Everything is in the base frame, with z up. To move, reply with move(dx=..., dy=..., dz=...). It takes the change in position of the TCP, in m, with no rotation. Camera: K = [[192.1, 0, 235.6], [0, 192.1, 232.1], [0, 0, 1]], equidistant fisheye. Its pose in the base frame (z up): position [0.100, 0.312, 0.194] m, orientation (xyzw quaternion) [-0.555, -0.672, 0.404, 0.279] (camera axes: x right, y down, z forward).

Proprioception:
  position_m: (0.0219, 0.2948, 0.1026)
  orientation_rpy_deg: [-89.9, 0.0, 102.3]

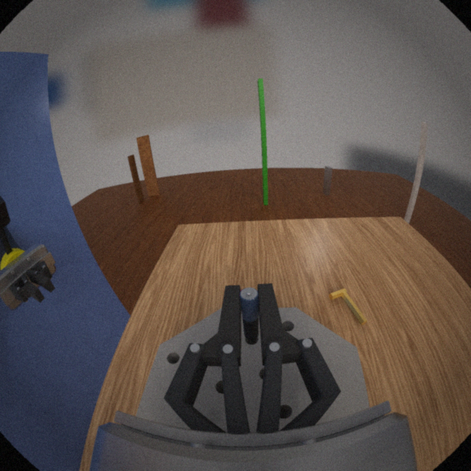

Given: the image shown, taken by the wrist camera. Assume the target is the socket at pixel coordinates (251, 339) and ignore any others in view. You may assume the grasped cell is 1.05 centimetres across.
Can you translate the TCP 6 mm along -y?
move(dx=0.0000, dy=-0.0060, dz=0.0000)
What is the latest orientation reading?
[-89.9, 0.0, 102.3]
